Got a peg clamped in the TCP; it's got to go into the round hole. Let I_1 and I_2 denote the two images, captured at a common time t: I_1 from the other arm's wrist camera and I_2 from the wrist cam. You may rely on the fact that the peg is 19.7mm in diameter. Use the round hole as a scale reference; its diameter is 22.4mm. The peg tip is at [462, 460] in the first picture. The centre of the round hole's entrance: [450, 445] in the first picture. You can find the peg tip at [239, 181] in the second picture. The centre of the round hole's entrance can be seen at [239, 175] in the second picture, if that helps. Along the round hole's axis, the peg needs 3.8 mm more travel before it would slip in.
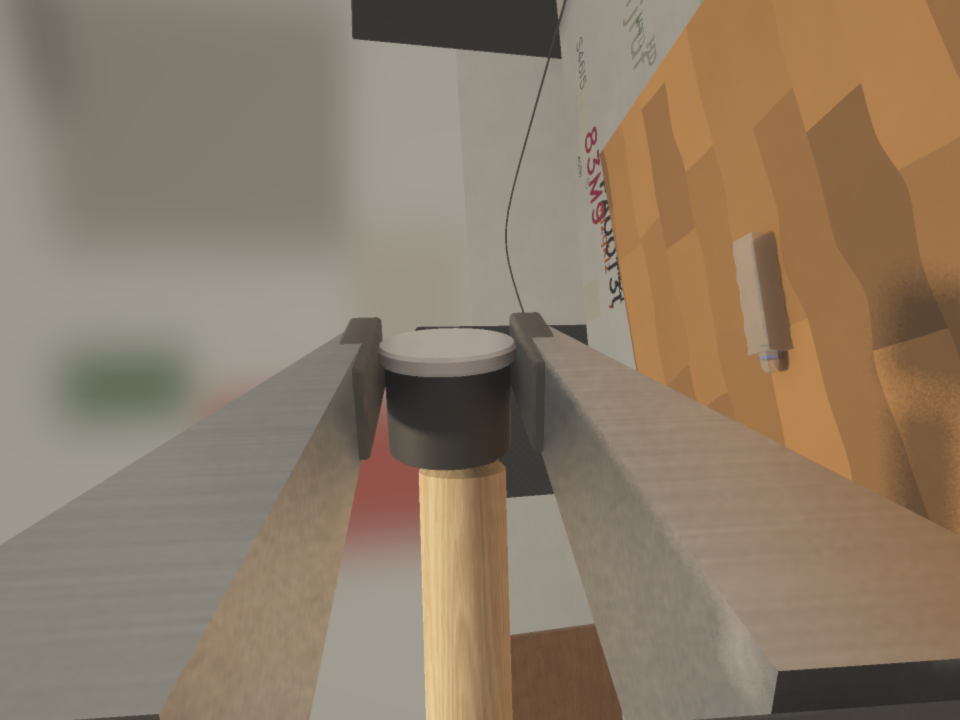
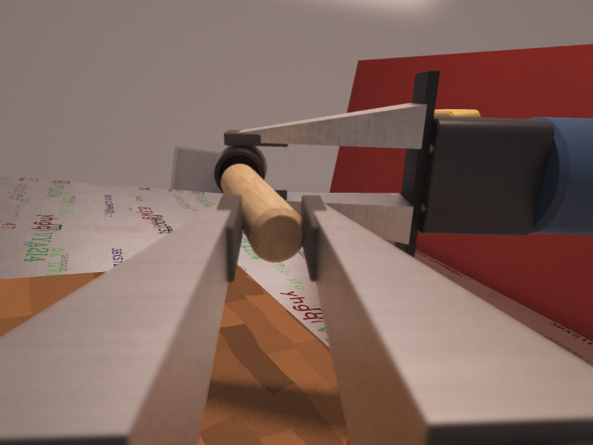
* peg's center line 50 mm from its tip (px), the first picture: [468, 678]
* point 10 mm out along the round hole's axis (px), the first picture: [451, 486]
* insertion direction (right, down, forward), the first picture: [-0.02, -0.97, -0.23]
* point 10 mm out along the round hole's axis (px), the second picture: [238, 179]
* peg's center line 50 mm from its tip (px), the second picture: [257, 207]
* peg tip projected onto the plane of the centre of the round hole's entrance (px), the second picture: [239, 179]
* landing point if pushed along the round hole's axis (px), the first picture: [461, 444]
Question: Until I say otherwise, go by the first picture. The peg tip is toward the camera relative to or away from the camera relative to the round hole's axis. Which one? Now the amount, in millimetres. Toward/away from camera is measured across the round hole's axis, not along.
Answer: away, 0.1 mm
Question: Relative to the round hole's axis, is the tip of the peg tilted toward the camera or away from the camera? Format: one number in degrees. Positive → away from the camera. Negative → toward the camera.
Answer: 13
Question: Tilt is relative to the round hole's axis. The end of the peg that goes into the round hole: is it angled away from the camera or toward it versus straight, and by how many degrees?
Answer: Away from the camera, 13°
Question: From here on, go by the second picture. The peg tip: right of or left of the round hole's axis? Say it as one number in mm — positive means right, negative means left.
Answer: -0.1
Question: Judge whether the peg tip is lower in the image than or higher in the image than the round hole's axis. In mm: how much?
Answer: lower, 2.6 mm
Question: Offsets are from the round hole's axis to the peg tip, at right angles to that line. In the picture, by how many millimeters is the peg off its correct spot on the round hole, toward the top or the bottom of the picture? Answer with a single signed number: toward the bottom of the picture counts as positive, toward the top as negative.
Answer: +2.6 mm
